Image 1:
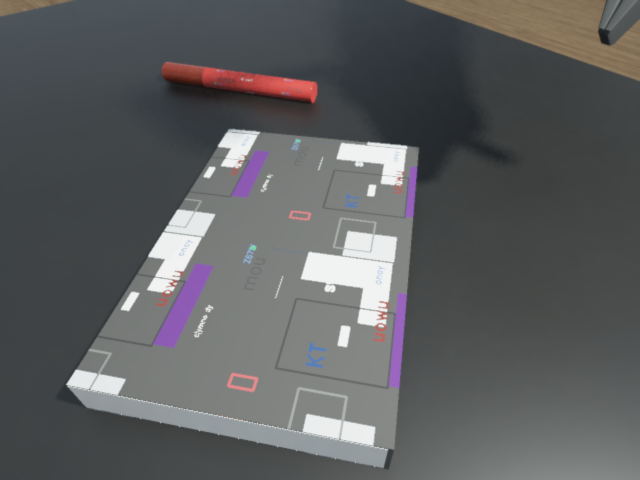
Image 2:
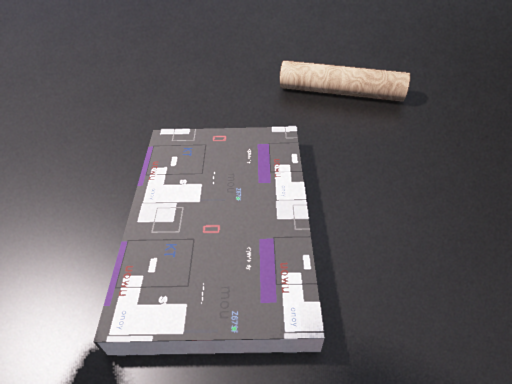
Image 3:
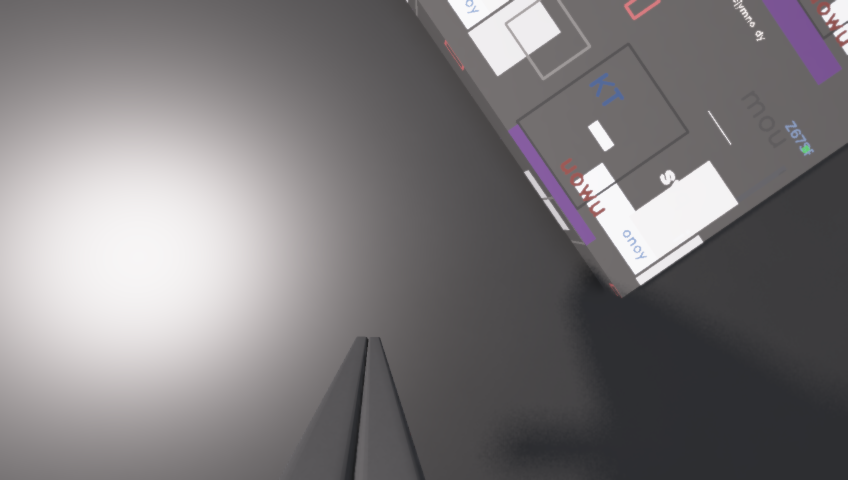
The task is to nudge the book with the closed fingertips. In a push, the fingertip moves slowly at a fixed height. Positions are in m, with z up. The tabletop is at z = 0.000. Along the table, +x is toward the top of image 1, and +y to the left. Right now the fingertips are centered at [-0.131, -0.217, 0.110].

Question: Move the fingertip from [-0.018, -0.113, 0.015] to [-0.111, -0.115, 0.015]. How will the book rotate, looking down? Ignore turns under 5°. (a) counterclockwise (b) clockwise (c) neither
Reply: b
